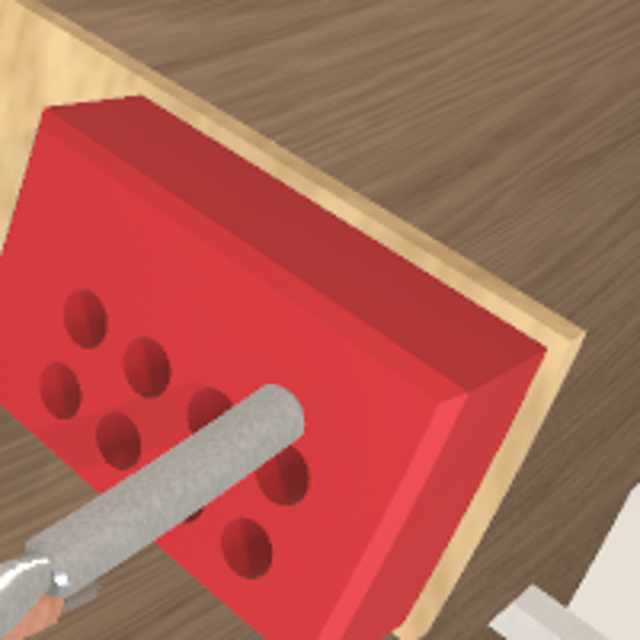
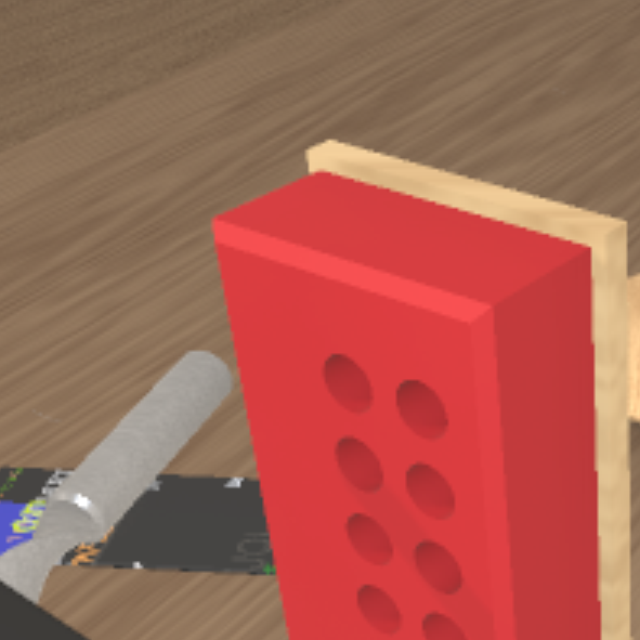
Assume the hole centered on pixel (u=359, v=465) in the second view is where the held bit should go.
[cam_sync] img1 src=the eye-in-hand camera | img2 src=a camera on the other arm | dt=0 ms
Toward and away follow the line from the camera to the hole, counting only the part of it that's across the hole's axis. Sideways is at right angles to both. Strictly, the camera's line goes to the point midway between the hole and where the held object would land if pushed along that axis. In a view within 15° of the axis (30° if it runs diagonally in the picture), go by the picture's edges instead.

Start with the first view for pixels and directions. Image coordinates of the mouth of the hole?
(212, 419)
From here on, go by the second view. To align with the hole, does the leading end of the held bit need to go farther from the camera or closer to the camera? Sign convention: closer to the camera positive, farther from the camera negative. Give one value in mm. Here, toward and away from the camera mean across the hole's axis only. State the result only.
2.5
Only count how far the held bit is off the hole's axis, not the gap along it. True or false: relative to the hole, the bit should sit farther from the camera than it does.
False
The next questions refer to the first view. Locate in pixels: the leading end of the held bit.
(286, 408)
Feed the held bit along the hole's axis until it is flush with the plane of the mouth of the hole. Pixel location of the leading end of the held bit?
(336, 386)
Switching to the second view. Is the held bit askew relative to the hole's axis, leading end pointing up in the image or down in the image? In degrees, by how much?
Up, 13 degrees
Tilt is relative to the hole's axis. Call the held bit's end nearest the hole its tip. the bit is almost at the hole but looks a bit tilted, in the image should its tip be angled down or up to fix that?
its tip should be angled down.
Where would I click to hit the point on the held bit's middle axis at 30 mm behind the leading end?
(66, 528)
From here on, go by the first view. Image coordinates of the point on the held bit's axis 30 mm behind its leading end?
(31, 579)
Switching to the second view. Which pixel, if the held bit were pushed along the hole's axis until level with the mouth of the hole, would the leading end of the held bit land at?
(263, 342)
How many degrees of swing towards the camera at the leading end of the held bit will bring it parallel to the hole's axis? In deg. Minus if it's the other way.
16
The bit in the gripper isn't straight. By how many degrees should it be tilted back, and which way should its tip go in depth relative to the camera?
16°, tip toward the camera
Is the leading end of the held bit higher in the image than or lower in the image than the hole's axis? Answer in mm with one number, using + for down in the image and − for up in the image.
-16.7
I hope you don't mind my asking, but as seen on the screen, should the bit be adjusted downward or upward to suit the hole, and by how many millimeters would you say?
Downward, 16.7 mm
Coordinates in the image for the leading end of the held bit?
(208, 372)
